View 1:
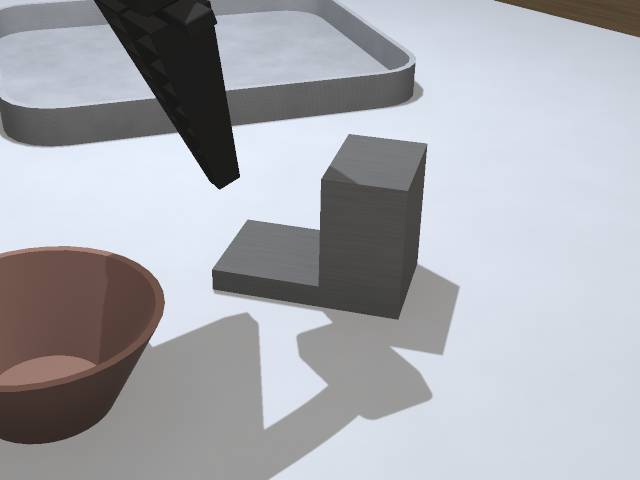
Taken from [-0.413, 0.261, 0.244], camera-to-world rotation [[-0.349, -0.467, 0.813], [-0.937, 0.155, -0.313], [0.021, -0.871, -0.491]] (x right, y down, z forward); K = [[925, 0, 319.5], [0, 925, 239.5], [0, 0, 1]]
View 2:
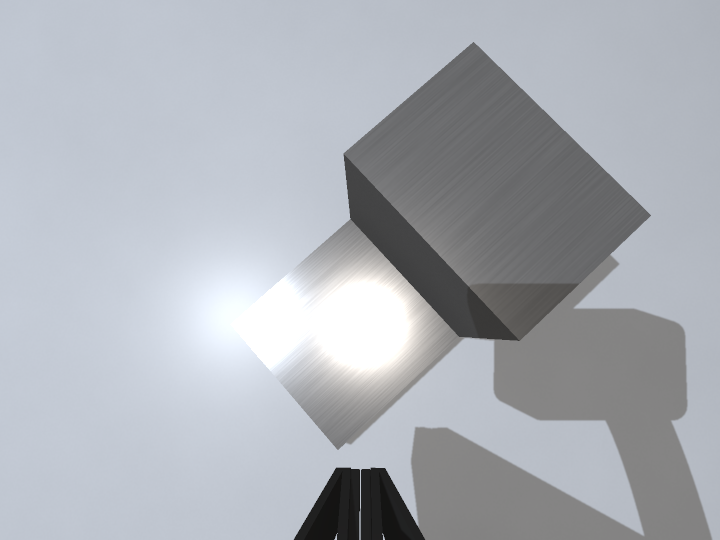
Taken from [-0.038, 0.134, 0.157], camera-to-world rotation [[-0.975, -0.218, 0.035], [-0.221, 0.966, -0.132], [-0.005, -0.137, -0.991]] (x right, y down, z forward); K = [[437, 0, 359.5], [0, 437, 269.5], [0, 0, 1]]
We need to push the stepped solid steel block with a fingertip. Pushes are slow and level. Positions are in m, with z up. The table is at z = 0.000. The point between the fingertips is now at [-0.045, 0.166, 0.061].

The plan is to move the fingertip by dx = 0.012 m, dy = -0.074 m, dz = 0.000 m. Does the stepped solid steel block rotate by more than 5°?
Yes
